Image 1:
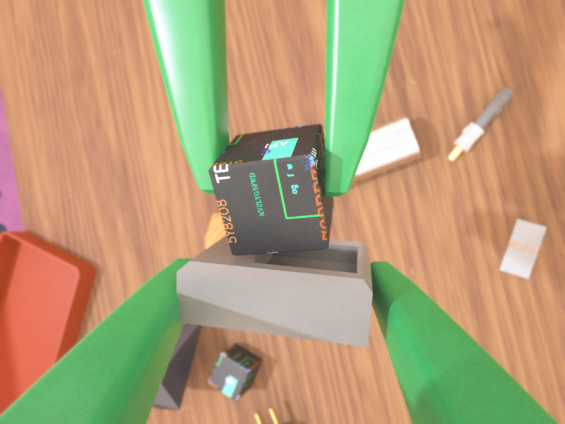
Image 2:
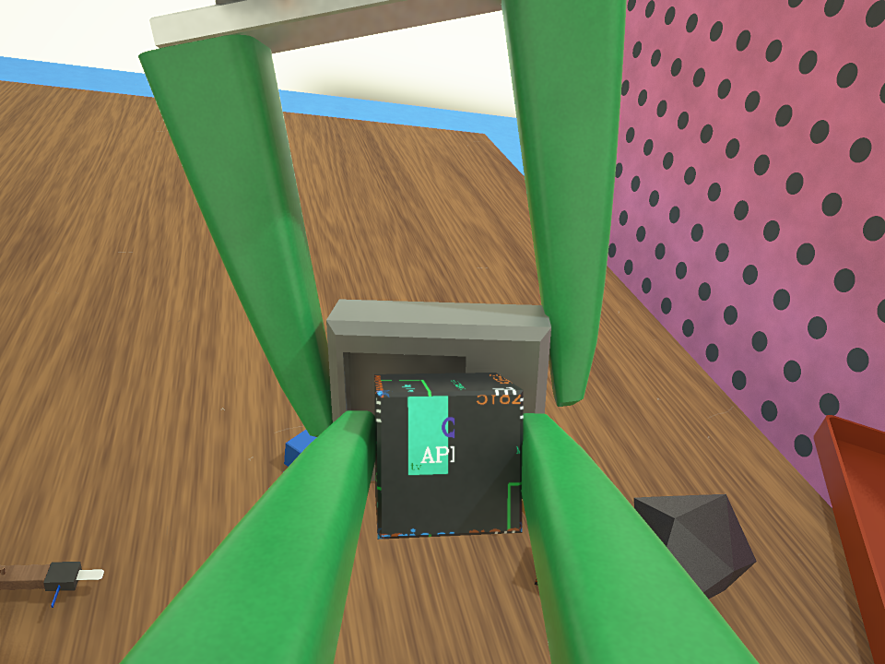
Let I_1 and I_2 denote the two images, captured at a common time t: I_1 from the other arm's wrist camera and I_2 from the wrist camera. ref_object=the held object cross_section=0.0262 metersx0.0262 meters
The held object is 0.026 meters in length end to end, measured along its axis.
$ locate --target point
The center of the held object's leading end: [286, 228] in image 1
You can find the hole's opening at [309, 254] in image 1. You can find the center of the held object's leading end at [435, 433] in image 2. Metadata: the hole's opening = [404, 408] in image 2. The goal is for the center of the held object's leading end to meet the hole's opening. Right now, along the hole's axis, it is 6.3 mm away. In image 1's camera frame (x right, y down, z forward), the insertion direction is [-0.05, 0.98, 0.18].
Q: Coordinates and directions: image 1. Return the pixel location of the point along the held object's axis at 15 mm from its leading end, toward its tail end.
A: [277, 182]

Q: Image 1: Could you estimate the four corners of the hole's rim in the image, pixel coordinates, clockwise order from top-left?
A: [273, 239], [357, 246], [357, 273], [252, 262]

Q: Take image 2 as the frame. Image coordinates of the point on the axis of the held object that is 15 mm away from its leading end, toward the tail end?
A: [443, 449]

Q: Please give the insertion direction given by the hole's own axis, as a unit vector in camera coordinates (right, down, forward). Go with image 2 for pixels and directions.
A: [0.06, -0.38, 0.92]

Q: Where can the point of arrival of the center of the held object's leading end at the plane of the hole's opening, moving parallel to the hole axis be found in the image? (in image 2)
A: [437, 418]

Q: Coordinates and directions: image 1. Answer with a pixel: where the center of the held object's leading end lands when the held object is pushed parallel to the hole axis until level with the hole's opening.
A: [285, 249]

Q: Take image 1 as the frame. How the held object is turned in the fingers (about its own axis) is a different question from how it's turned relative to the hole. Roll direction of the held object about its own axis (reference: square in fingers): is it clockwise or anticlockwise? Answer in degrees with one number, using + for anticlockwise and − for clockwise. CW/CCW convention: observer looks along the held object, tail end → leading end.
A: 1

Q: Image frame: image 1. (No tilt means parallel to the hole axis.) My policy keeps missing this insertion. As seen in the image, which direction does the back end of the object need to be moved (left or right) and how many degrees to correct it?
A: Right, 12 degrees

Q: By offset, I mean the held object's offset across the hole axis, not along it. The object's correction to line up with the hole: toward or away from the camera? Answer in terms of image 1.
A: Toward

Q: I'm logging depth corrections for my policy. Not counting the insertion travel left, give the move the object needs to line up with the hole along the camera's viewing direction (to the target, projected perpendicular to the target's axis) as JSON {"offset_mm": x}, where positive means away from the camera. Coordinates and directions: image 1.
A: {"offset_mm": -3.1}

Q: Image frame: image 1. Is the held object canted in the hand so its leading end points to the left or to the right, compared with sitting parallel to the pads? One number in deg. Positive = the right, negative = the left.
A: 7

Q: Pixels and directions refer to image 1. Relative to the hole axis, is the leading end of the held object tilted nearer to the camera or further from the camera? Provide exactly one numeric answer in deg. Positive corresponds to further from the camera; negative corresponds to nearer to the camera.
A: 17

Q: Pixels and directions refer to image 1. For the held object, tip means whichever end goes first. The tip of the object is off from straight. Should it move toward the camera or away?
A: toward

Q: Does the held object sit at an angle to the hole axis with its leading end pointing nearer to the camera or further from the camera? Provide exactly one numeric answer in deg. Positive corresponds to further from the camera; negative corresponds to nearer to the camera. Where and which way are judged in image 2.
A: 20

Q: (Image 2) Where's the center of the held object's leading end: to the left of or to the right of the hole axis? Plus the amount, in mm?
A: 7.6 mm right

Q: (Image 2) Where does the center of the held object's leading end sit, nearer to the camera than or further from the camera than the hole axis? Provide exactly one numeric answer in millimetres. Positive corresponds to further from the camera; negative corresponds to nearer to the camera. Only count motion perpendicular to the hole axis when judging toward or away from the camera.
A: 0.9

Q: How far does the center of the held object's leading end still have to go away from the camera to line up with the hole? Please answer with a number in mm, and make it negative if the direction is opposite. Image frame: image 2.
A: -0.9
